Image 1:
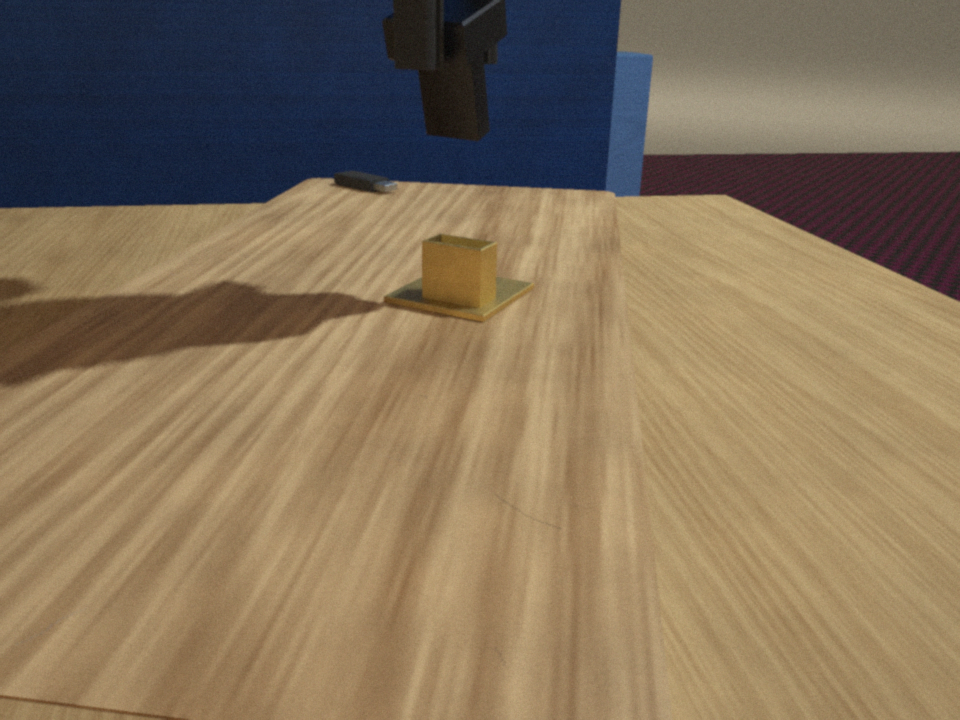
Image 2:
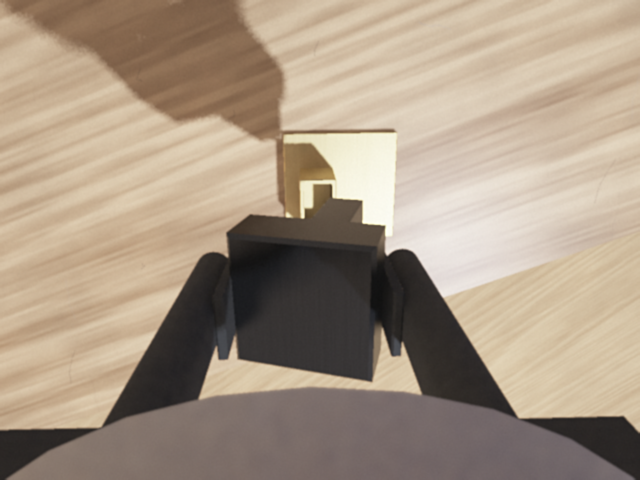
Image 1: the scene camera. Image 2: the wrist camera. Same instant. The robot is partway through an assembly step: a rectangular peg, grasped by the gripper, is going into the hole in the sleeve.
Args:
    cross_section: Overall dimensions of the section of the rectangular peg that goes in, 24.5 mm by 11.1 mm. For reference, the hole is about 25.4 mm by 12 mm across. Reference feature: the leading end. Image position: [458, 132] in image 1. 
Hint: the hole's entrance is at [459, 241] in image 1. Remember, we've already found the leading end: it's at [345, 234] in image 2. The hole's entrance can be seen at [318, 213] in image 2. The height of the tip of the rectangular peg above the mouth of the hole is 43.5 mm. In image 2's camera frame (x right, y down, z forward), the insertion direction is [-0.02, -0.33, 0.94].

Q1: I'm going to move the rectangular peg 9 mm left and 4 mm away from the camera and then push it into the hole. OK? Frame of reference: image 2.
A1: No. Tilt the rectangular peg's back end 17.1 degrees right, pivoting on its leading end. Then make that move, and guide it straight in.
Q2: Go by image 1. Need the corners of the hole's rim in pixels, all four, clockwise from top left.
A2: [426, 240], [440, 234], [492, 242], [479, 248]
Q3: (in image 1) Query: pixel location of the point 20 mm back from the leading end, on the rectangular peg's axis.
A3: [452, 84]
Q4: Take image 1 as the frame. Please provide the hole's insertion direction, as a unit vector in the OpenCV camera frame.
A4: [-0.02, 0.92, 0.40]
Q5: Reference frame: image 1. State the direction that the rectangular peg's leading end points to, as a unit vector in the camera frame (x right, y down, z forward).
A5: [0.09, 0.77, 0.63]
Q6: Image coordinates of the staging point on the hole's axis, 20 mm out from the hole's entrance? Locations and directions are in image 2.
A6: [319, 228]
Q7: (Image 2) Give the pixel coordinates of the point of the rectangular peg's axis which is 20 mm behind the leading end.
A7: [330, 259]
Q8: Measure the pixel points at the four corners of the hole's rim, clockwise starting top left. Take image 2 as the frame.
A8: [303, 183], [332, 183], [332, 241], [304, 242]
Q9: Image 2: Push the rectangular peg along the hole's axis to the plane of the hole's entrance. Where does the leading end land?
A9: [337, 200]
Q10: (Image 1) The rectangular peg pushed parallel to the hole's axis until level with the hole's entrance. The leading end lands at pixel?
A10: [457, 235]
